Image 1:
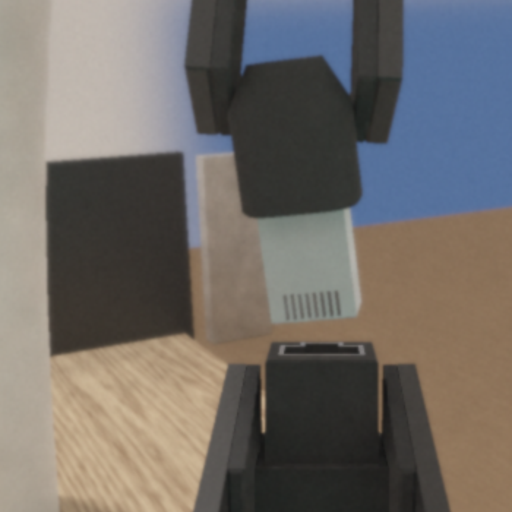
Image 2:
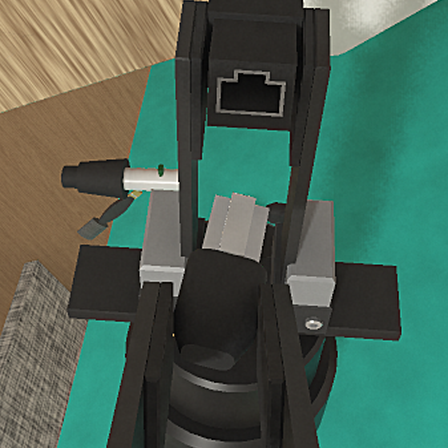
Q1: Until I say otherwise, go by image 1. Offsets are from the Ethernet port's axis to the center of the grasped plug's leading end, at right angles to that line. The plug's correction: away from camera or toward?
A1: Away from the camera.
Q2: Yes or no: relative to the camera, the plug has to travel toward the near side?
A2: No
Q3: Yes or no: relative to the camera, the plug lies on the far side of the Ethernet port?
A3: No
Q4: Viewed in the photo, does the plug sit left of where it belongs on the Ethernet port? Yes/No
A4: Yes
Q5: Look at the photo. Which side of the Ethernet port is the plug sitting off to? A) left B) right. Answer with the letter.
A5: A
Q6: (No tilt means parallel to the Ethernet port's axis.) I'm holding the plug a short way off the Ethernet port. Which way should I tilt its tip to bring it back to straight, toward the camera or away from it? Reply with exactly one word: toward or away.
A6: toward
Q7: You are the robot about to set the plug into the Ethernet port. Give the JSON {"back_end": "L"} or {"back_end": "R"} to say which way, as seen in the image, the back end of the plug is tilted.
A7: {"back_end": "L"}
